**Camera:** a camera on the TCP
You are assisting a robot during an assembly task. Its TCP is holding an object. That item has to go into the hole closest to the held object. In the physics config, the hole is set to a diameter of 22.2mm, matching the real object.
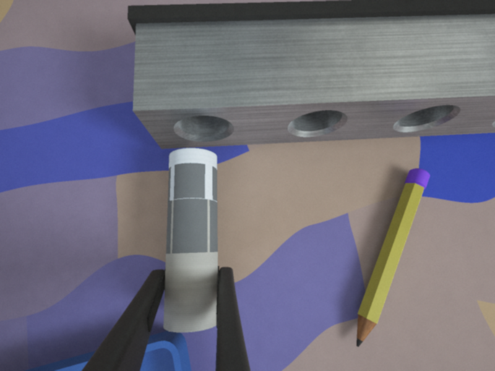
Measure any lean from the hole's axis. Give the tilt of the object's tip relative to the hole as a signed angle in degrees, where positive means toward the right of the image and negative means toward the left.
+1.7°
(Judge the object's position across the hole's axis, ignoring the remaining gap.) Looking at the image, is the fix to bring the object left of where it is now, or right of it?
The fix is to bring it right.
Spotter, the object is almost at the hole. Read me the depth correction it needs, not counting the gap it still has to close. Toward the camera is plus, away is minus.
+6.5 mm
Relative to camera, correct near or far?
Near
